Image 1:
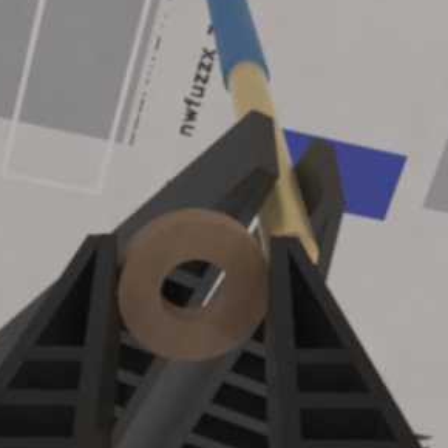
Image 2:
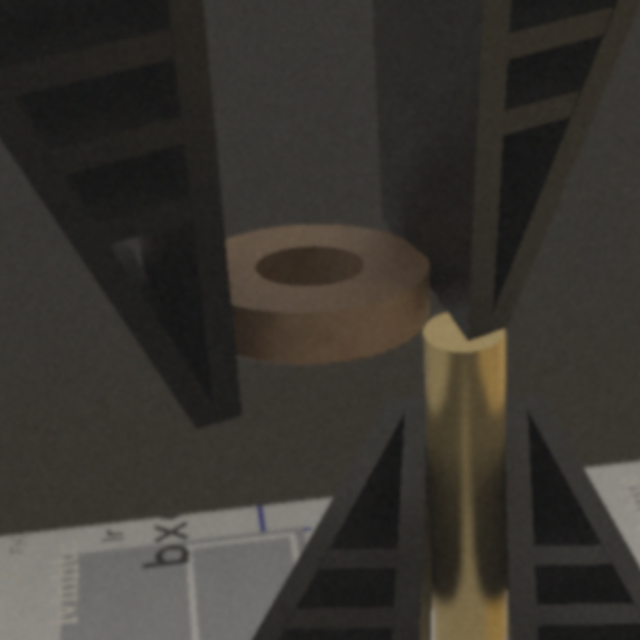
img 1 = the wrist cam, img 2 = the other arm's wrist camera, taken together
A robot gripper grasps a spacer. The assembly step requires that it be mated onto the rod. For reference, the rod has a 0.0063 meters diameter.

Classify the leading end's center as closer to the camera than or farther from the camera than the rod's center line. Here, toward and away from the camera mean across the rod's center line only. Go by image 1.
Closer

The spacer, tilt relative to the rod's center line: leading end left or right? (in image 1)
Left

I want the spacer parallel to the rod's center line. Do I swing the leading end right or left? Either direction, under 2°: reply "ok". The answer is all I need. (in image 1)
Right

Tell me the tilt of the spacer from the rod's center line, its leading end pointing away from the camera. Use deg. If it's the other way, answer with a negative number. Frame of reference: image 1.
5
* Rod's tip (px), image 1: (291, 255)
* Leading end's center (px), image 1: (191, 277)
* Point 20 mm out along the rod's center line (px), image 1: (315, 348)
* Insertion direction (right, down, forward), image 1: [-0.08, -0.41, 0.91]
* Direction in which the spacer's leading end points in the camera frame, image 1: [-0.15, -0.31, 0.94]
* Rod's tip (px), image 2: (464, 330)
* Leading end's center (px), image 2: (311, 316)
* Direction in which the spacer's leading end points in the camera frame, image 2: [-0.01, 0.93, 0.37]
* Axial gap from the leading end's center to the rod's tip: 4.6 mm
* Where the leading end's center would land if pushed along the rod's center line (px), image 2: (315, 369)
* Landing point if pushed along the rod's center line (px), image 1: (189, 258)
